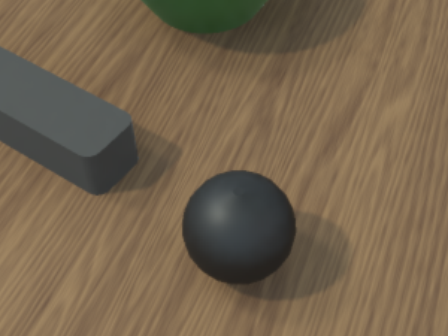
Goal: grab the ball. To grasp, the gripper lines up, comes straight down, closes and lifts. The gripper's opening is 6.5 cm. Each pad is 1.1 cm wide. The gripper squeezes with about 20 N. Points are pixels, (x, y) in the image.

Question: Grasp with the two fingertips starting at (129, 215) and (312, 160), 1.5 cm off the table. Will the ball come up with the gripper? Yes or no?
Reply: No
